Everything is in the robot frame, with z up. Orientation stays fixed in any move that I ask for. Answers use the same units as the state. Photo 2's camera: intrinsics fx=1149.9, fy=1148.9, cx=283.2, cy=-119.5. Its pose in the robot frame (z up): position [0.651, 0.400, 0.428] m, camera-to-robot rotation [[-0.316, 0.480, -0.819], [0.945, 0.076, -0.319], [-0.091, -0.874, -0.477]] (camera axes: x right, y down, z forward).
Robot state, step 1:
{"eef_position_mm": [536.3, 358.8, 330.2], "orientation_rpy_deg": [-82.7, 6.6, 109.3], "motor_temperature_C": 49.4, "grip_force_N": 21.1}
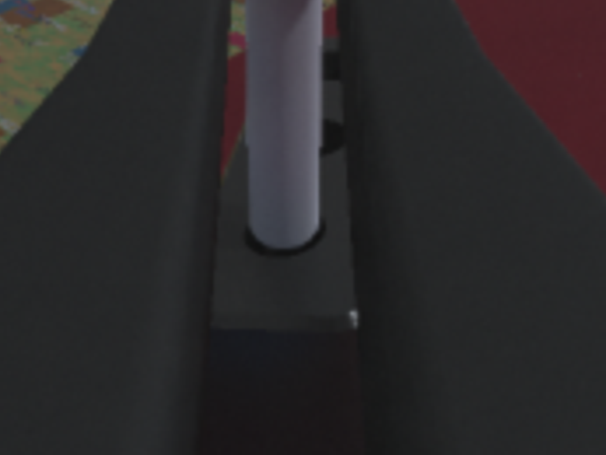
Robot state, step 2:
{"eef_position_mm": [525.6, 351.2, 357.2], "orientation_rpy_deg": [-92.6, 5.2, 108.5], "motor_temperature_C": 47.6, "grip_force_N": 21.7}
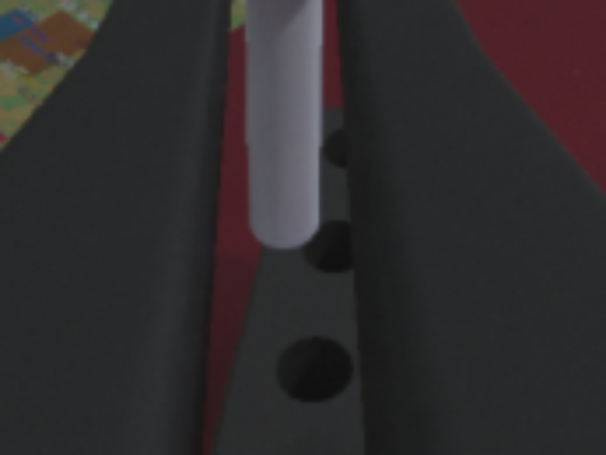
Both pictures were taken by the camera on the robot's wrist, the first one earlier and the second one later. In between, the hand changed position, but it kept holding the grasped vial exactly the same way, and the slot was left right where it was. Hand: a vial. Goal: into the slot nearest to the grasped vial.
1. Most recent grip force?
21.7 N
